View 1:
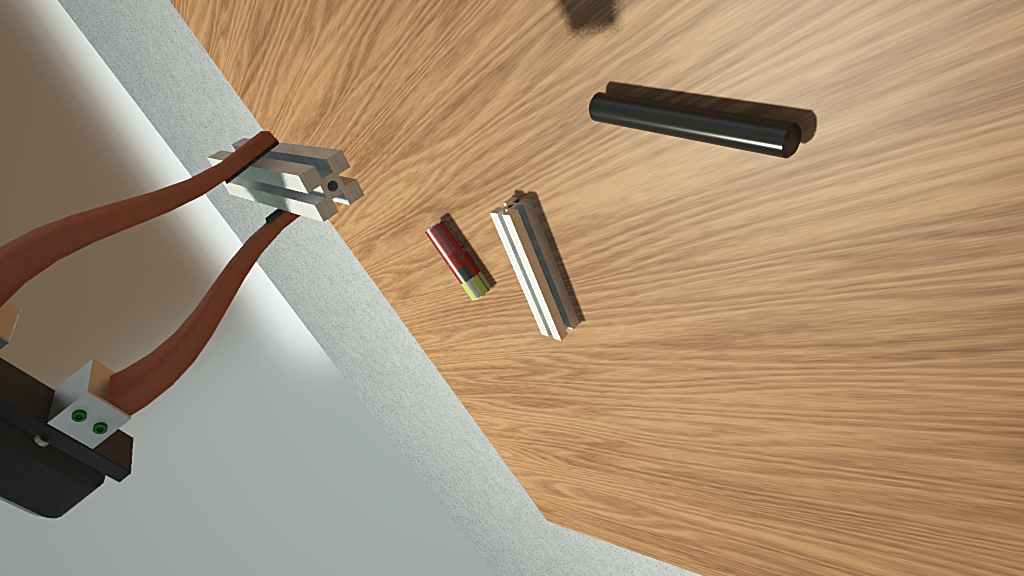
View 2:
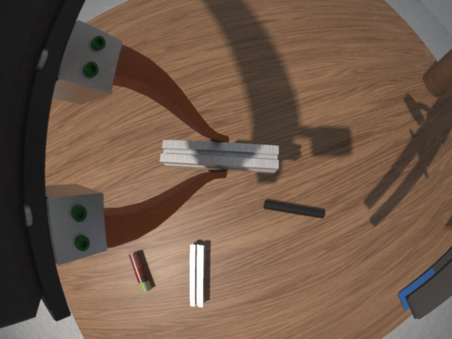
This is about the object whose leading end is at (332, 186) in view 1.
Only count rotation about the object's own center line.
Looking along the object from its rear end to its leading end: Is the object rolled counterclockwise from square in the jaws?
Yes
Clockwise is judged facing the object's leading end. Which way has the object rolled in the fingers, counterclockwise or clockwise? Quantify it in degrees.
14.0 degrees clockwise
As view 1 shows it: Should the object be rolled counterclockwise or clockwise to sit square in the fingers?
Counterclockwise
